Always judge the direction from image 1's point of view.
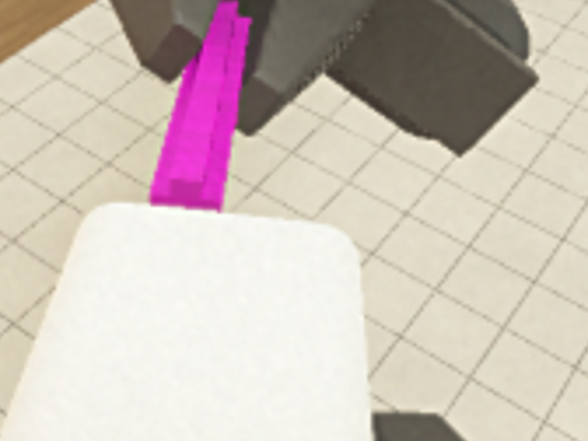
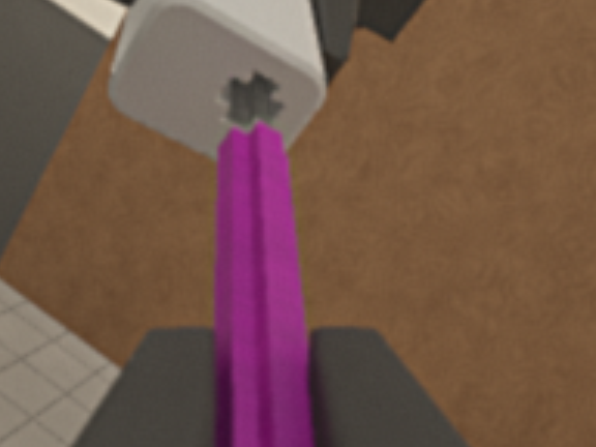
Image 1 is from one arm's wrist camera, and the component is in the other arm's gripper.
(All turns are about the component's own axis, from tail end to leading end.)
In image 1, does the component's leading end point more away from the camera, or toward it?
Toward

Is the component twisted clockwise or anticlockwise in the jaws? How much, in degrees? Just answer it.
Anticlockwise, 31°
